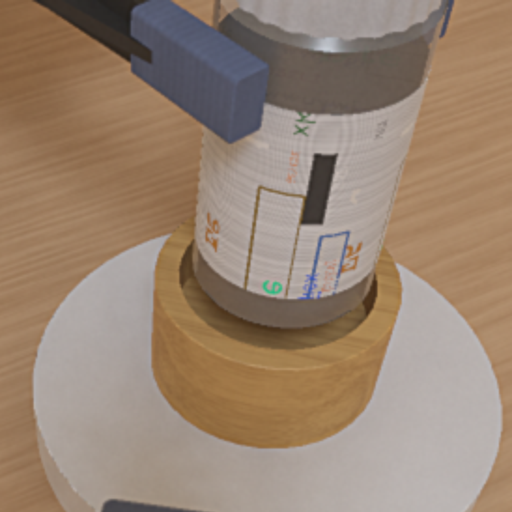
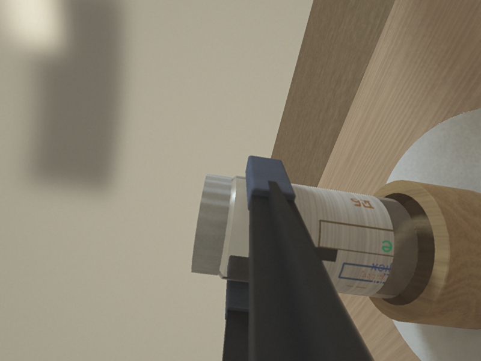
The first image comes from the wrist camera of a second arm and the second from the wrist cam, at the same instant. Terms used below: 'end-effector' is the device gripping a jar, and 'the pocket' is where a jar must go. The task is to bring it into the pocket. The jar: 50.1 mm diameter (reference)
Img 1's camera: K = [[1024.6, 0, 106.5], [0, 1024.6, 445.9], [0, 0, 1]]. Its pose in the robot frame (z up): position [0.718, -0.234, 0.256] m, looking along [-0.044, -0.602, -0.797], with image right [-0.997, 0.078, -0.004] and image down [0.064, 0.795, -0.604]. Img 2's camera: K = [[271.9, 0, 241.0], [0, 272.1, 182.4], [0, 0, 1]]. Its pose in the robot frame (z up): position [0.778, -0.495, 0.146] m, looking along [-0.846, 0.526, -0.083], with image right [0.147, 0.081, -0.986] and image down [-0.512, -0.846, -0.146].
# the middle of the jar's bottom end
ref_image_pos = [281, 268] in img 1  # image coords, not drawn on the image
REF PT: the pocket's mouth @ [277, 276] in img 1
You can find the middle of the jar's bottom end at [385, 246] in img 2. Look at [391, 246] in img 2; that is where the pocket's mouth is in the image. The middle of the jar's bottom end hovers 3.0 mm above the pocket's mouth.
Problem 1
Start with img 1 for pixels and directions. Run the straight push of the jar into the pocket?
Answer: Yes. It's lined up and straight, so guide it straight in.
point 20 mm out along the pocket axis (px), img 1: [287, 221]
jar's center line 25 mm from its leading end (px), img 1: [293, 197]
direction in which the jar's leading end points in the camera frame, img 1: [0.00, 0.60, 0.80]
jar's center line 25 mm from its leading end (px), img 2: [339, 240]
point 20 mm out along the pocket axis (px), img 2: [354, 241]
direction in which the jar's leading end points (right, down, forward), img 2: [0.99, 0.15, 0.08]
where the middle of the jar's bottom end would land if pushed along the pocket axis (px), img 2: [390, 247]
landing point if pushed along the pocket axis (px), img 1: [279, 276]
